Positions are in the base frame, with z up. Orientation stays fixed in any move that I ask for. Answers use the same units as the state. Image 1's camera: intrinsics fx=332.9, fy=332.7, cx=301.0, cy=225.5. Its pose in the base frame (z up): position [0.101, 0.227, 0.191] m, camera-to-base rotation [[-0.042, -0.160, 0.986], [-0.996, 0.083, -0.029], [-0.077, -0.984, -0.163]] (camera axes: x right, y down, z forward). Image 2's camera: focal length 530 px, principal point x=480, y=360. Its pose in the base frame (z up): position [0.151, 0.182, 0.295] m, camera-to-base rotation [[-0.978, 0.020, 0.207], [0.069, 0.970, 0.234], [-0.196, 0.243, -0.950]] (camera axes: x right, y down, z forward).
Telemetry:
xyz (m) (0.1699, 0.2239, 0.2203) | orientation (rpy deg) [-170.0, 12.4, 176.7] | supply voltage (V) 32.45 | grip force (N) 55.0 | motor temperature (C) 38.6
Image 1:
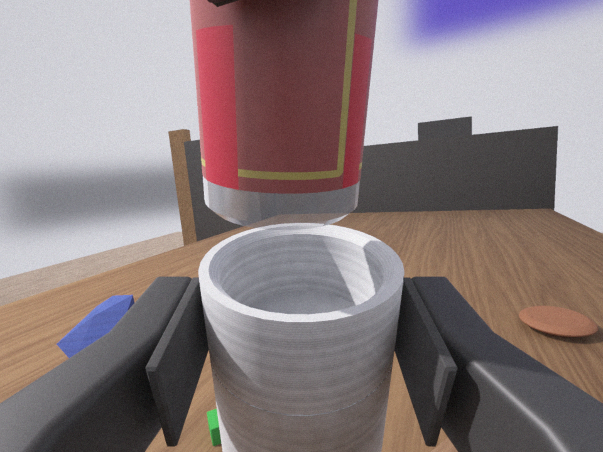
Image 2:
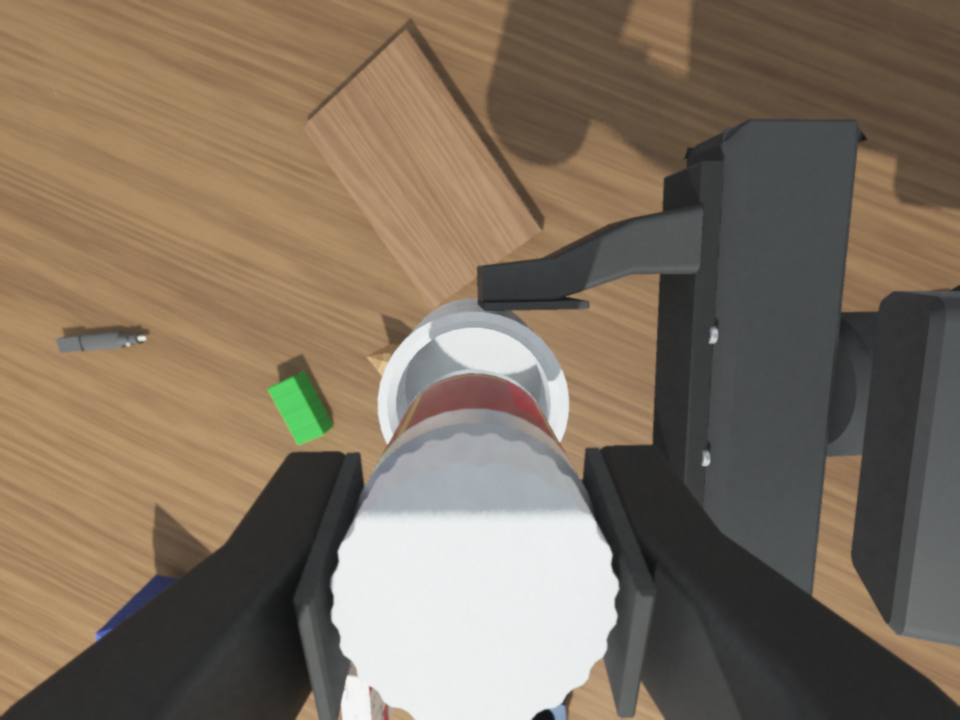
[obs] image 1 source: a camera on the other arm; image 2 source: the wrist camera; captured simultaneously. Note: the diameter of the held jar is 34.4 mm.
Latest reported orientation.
[-170.0, 12.4, 176.7]
